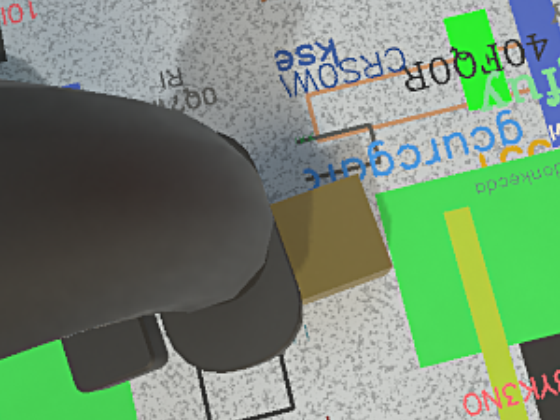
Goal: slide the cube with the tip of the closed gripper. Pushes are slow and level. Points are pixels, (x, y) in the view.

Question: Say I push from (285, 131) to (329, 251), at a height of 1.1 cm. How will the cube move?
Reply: It slides along with almost no turn.
